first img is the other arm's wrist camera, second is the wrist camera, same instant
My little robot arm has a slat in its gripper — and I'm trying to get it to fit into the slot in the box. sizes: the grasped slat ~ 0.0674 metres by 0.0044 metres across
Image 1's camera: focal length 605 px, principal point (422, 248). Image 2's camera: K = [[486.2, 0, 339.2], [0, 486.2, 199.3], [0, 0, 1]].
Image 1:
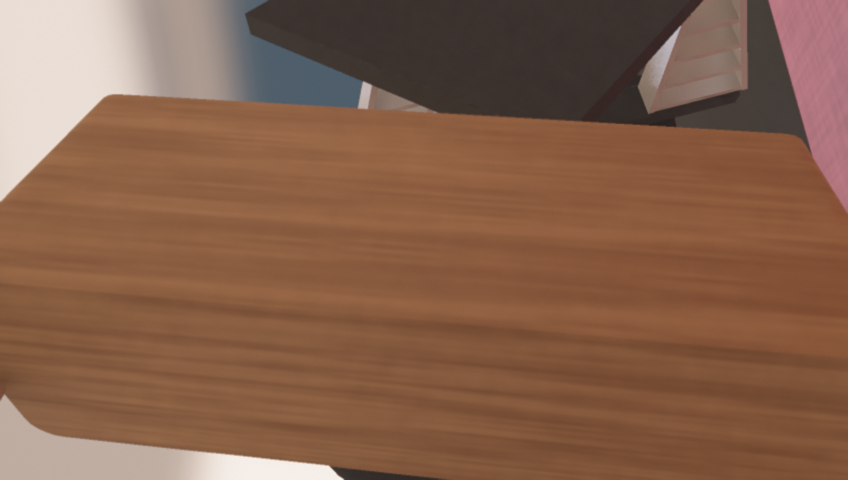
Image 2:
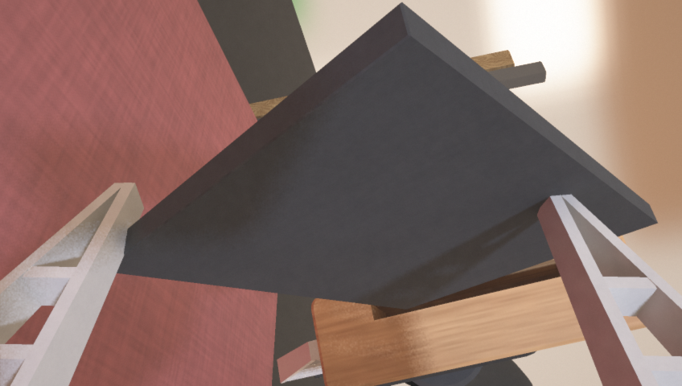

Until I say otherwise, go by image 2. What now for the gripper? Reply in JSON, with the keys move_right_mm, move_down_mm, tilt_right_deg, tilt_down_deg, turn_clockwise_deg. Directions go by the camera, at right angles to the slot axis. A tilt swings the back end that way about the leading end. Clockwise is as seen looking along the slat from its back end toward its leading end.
{"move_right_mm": -5.5, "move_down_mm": 1.8, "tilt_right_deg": 32, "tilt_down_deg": 0, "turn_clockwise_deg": 0}

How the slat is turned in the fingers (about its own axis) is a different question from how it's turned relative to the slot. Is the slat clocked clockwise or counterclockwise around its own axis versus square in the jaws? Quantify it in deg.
12° counterclockwise

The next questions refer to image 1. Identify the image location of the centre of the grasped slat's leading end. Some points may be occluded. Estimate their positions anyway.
(381, 79)

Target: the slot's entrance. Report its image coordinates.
(395, 160)

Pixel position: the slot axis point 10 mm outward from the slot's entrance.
(405, 122)

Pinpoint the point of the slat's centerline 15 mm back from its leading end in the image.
(434, 39)

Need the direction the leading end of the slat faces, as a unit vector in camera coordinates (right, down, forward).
[-0.61, 0.62, -0.50]

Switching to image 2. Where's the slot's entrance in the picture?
(483, 285)

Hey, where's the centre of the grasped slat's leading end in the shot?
(509, 265)

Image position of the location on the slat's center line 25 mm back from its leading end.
(456, 249)

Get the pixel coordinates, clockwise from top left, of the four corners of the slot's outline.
(370, 303), (599, 248), (606, 266), (374, 320)

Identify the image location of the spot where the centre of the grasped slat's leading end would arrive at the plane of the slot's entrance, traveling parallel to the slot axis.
(502, 278)

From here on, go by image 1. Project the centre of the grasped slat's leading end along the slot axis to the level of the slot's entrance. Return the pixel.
(355, 153)
